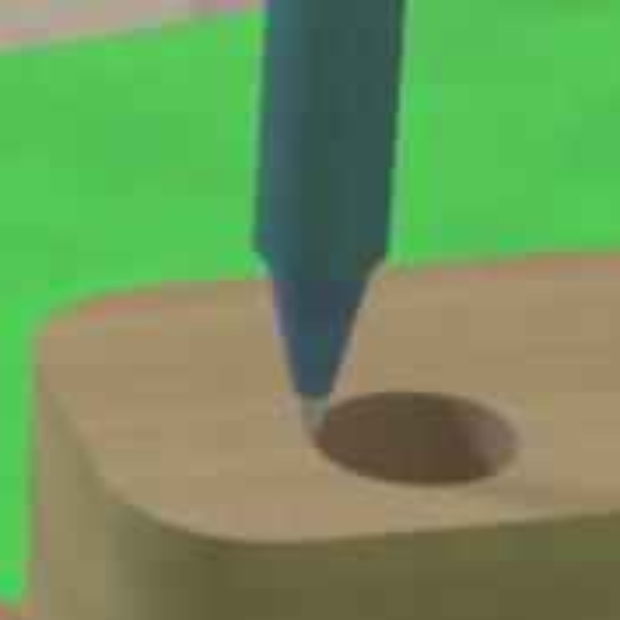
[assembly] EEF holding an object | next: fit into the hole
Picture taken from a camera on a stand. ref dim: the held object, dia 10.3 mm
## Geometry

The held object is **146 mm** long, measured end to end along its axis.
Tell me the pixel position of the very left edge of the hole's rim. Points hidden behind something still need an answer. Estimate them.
(311, 431)
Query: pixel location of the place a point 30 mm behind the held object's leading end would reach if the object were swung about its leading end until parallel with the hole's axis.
(331, 65)
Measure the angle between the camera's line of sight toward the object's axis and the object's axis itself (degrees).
64°
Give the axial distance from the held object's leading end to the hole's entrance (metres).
0.002 m
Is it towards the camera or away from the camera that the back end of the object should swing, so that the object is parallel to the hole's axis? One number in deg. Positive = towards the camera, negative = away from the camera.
0
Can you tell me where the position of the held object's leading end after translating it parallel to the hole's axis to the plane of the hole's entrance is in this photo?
(307, 458)
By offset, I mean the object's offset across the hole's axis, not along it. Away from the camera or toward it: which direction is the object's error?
Toward the camera.
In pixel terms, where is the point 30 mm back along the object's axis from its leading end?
(331, 65)
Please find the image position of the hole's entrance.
(416, 437)
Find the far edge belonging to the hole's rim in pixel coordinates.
(418, 391)
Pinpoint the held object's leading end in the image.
(309, 436)
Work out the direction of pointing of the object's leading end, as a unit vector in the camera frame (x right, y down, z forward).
[-0.05, 0.82, 0.57]
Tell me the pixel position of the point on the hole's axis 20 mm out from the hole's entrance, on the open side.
(433, 197)
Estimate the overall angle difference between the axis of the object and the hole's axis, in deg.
0°
